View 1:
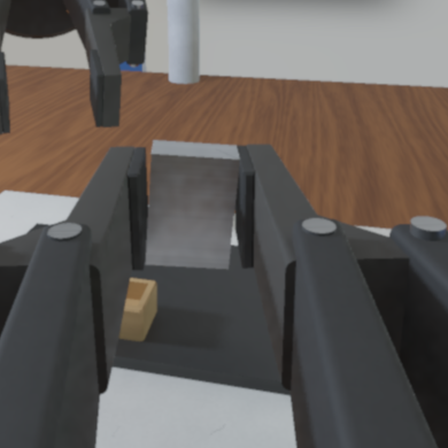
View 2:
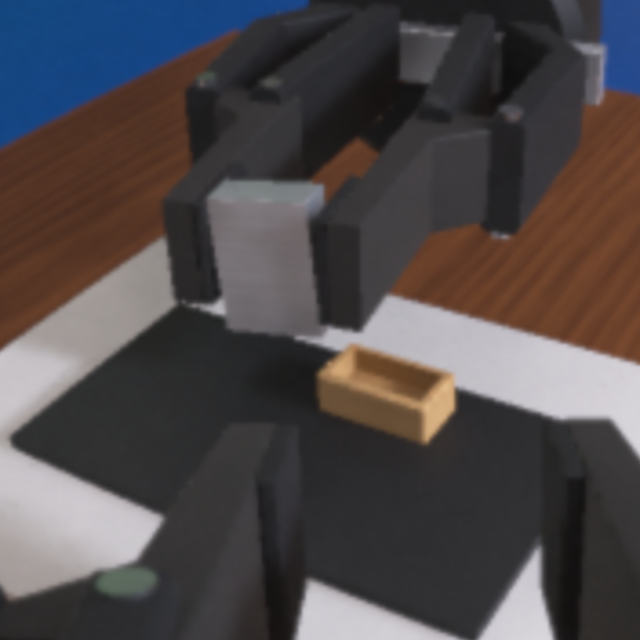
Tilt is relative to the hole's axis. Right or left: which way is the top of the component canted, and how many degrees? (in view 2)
Left, 3 degrees

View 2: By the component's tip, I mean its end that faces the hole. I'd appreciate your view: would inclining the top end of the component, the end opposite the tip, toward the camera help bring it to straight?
Yes

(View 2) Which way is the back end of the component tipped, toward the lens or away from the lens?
Away from the lens

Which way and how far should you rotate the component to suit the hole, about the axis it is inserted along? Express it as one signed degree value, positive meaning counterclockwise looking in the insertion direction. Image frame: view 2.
-12°

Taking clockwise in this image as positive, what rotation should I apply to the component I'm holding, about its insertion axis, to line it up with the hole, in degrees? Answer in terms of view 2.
+12°

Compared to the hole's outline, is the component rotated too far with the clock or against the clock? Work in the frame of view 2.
against

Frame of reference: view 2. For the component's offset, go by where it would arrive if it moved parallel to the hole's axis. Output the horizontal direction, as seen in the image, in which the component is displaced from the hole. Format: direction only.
left

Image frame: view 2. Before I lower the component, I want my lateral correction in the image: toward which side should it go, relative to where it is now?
The right.

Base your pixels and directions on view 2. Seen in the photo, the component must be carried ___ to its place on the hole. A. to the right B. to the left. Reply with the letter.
A

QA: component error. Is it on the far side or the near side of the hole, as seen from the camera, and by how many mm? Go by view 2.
Far side, 6.8 mm
